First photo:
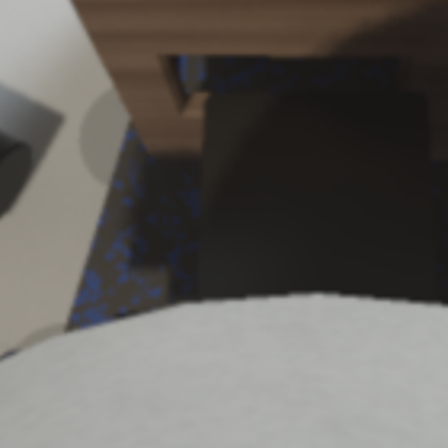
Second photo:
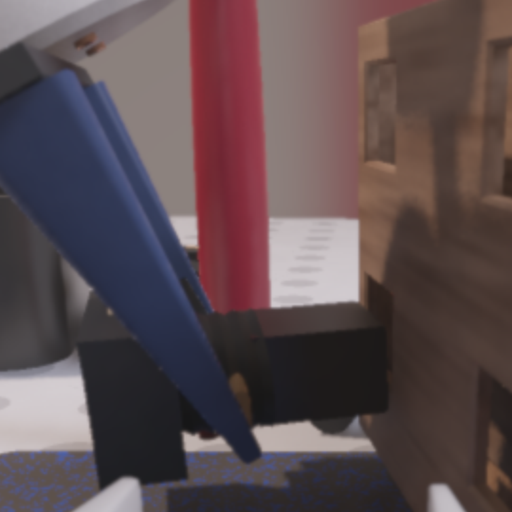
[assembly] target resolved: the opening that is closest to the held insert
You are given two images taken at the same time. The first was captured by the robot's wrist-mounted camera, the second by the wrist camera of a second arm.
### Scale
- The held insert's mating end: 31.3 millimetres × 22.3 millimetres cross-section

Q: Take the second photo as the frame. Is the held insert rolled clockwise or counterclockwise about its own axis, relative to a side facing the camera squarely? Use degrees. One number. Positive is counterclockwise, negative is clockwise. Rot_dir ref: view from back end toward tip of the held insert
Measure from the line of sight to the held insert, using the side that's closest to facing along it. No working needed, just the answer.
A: -16

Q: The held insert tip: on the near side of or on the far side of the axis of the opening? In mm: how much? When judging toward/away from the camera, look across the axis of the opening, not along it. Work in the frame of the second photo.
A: 3 mm to the near side

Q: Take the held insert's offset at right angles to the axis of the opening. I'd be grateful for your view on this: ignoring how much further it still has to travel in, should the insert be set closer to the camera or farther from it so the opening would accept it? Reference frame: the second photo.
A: farther

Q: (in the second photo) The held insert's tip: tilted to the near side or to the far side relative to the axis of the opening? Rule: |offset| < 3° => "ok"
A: ok

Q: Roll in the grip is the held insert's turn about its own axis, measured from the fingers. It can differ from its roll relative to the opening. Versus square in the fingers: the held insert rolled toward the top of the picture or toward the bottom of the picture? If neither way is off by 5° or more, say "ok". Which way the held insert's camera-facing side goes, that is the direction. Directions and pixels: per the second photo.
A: ok
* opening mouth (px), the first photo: (287, 89)
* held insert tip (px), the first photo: (316, 113)
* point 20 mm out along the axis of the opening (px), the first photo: (285, 223)
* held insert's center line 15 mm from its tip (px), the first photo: (316, 212)
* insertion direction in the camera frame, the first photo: [0.01, -0.94, 0.35]
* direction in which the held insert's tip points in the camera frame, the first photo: [-0.01, -0.95, 0.30]
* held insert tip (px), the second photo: (373, 353)
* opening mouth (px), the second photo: (377, 329)
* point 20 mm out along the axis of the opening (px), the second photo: (302, 332)
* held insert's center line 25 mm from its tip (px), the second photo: (279, 363)
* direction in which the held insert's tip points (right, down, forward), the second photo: [0.97, -0.12, 0.23]
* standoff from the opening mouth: 2 mm
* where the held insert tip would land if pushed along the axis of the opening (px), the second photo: (380, 353)
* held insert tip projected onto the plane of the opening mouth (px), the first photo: (316, 102)
